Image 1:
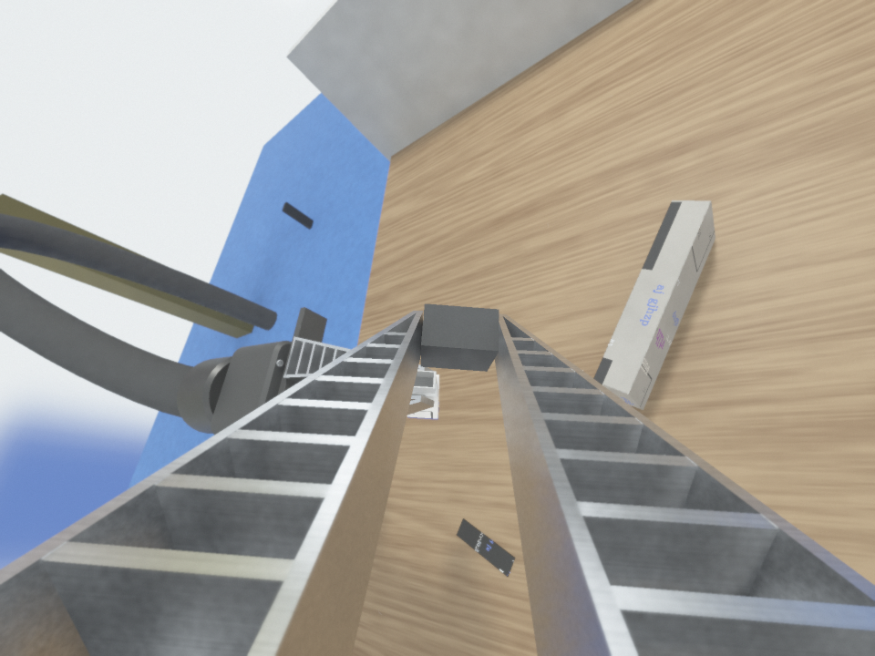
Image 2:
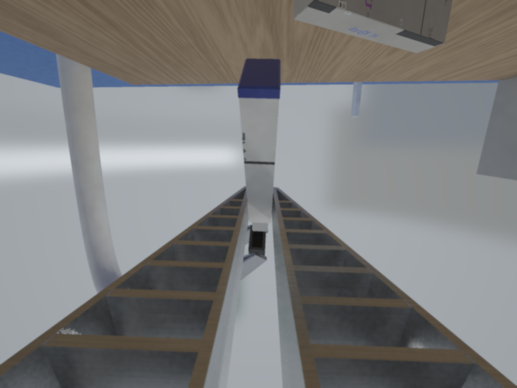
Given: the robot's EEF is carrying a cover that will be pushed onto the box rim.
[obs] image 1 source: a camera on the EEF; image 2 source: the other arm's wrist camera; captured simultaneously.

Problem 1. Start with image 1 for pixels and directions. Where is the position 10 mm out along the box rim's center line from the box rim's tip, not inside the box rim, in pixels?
(416, 373)

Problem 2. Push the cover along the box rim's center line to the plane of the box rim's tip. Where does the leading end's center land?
(450, 388)

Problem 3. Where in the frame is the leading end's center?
(454, 350)

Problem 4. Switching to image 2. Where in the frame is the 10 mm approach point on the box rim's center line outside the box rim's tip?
(261, 225)

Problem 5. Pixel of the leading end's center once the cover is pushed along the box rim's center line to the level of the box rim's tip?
(256, 196)

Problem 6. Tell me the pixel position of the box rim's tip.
(261, 217)

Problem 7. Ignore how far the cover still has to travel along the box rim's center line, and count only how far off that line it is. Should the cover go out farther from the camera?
No

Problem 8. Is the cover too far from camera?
Yes

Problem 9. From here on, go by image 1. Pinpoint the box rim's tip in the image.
(417, 378)

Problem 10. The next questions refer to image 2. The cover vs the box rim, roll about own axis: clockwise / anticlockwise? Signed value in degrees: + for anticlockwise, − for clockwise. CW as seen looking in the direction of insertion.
0

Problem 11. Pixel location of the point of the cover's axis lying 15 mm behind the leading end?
(257, 243)

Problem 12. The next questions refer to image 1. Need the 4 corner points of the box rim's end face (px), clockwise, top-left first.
(400, 369), (436, 371), (435, 388), (398, 386)

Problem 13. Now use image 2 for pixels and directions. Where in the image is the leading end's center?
(257, 236)
